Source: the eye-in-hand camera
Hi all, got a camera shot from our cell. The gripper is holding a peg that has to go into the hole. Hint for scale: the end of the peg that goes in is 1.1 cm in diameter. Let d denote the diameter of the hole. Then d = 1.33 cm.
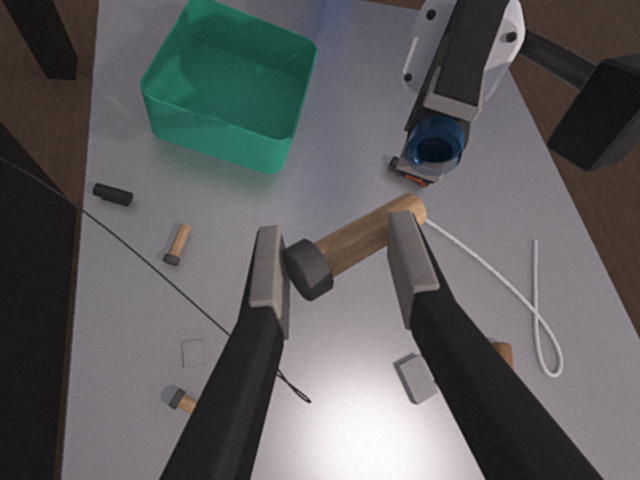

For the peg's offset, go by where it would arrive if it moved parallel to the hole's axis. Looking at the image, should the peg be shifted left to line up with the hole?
No
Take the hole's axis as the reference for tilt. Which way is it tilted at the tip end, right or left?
right
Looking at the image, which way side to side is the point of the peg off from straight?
Right
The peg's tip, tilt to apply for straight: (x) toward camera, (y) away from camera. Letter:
y
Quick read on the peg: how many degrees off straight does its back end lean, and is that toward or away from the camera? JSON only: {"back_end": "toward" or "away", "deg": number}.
{"back_end": "away", "deg": 2}
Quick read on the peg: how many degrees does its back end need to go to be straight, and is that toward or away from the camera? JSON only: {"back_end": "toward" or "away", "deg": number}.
{"back_end": "toward", "deg": 2}
